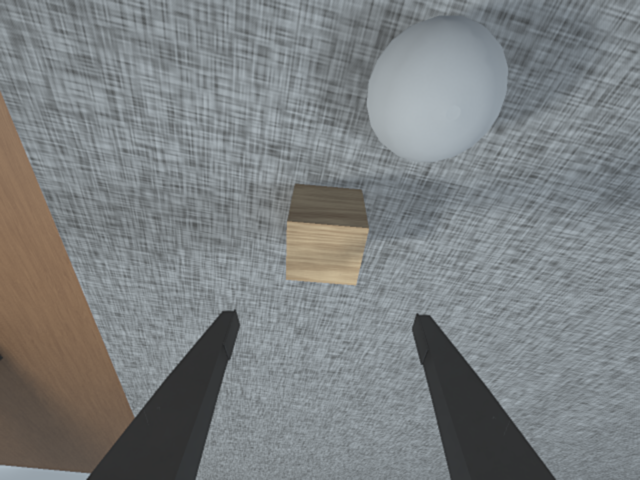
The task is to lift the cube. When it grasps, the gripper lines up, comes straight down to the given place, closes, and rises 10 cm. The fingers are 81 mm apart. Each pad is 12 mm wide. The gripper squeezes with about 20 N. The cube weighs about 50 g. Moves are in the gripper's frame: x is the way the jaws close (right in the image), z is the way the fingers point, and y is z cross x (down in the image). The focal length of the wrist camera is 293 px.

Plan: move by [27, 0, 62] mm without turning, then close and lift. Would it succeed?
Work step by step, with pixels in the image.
Open fingertips: [306, 237] and [435, 239]
Their height above the table: 24 mm
Way in: a finger hits the cube at [303, 264].
Answer: No
